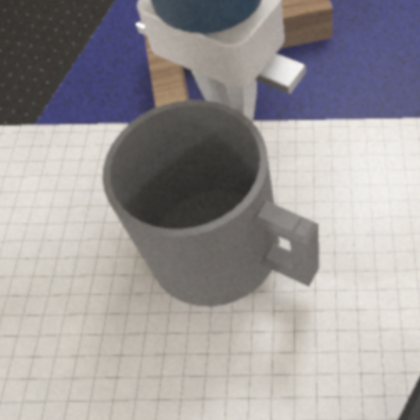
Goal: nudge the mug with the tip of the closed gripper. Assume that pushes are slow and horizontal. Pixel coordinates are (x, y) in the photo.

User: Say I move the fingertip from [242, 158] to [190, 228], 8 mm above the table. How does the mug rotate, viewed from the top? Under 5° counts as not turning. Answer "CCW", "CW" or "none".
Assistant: CCW
